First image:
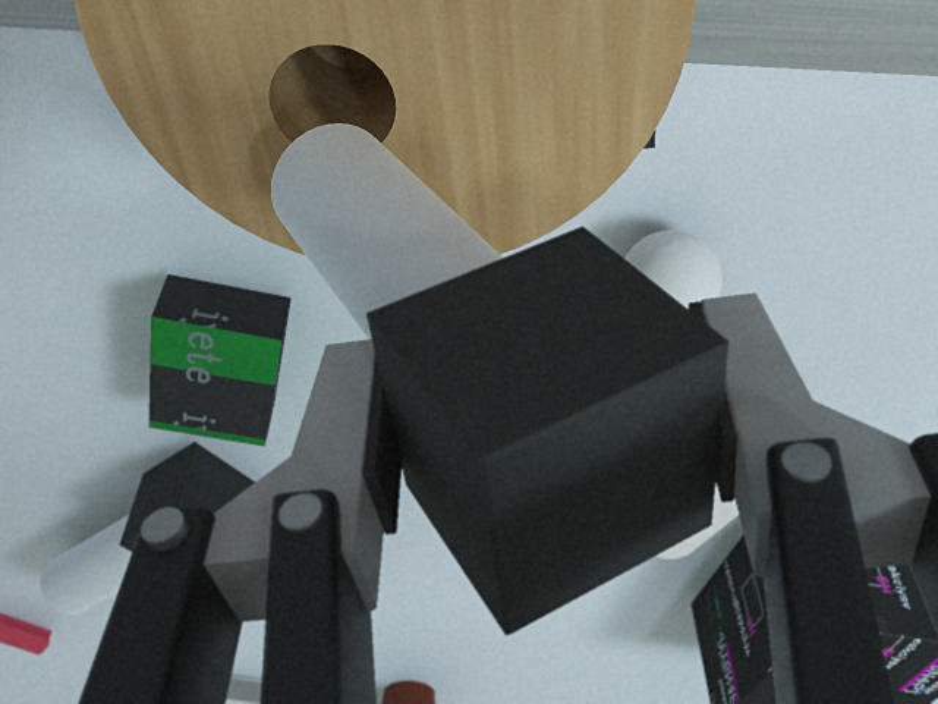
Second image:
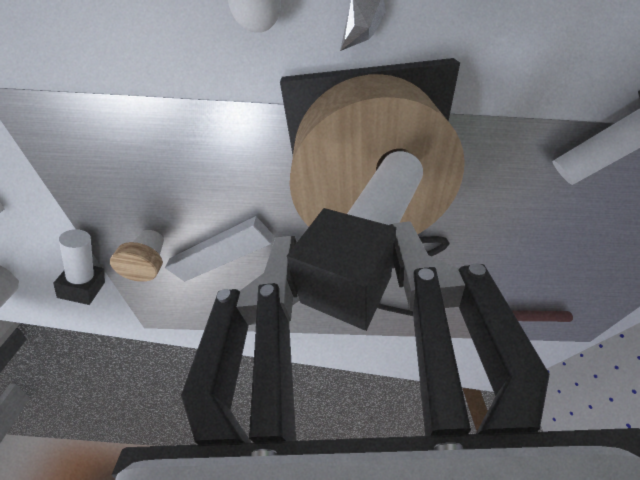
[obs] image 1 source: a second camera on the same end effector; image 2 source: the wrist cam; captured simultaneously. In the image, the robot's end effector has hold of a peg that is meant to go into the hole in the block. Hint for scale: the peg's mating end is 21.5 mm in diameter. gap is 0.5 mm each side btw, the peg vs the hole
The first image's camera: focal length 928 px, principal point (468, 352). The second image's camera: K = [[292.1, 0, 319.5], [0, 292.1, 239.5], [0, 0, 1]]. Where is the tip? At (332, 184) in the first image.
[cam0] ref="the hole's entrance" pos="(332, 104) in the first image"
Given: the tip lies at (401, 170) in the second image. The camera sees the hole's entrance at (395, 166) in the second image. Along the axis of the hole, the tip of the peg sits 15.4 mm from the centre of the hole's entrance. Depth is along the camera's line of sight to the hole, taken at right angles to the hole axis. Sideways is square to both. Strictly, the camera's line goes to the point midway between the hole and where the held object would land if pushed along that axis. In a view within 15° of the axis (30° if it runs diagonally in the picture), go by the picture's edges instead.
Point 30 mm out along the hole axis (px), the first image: (311, 200)
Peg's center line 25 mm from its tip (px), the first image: (391, 251)
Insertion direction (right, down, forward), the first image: [0.00, -0.69, 0.73]
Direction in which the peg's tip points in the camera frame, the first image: [-0.47, -0.53, 0.71]
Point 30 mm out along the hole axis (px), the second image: (407, 197)
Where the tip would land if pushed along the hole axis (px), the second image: (396, 156)
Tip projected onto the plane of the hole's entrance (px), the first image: (341, 137)
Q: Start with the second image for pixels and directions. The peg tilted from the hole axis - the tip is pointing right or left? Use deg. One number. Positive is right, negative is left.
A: 28
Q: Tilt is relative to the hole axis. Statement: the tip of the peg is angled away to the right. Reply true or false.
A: true
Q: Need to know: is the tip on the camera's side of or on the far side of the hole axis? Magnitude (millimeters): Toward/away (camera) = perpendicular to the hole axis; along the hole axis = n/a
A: 6.2 mm to the camera's side
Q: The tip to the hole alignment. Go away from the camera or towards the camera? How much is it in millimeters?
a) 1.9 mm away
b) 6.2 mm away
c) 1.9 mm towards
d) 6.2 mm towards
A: b
